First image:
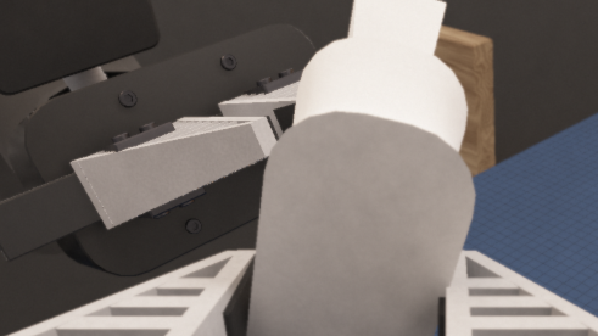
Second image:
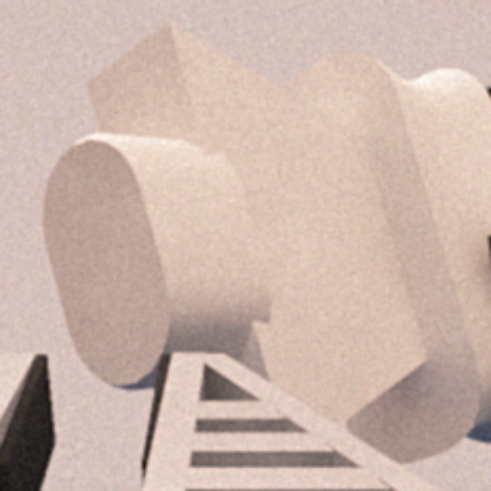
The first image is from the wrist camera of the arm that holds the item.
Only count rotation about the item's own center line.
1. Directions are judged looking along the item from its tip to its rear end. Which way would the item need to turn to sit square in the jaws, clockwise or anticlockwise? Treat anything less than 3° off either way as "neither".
Clockwise
